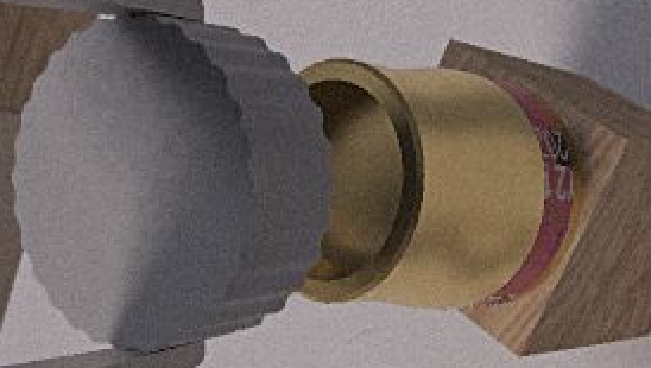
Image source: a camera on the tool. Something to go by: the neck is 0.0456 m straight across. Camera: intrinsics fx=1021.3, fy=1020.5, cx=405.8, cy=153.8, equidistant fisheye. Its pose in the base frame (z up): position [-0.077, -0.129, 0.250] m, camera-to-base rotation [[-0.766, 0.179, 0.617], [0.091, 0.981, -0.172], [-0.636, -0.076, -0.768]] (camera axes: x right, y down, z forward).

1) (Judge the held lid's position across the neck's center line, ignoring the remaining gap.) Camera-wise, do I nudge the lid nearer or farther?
nearer

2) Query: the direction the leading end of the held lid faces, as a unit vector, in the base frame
[0.17, -0.11, -0.98]

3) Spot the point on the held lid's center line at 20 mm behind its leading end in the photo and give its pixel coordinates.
[120, 182]

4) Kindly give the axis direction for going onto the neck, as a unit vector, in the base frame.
[0.00, 0.00, -1.00]

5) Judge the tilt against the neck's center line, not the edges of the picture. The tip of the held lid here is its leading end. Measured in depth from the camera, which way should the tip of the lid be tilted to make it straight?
Toward the camera

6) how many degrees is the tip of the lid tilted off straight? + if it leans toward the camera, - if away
-11°

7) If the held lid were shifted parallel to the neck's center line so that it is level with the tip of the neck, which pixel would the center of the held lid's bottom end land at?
[319, 188]

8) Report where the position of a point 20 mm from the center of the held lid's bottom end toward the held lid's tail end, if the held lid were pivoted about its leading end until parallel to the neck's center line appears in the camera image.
[104, 172]

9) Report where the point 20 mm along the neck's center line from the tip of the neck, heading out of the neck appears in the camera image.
[243, 173]

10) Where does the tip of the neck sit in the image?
[324, 179]

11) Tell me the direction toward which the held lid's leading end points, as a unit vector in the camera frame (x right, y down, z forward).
[0.48, 0.00, 0.88]

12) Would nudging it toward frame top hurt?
No

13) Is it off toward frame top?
No

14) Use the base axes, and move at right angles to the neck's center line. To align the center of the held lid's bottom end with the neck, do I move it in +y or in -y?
-y

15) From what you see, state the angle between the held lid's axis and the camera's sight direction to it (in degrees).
40°

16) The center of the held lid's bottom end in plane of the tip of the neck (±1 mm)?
no

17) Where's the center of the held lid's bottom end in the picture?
[204, 180]

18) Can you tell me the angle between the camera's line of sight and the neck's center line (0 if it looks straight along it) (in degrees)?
44°

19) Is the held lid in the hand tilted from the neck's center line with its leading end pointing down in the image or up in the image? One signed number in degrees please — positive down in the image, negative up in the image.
-4

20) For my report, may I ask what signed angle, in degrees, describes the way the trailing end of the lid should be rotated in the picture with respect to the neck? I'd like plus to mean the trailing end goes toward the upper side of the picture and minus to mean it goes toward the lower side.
+4°

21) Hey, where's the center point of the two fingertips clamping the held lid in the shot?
[193, 180]

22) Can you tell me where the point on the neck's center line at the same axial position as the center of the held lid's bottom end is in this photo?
[209, 170]
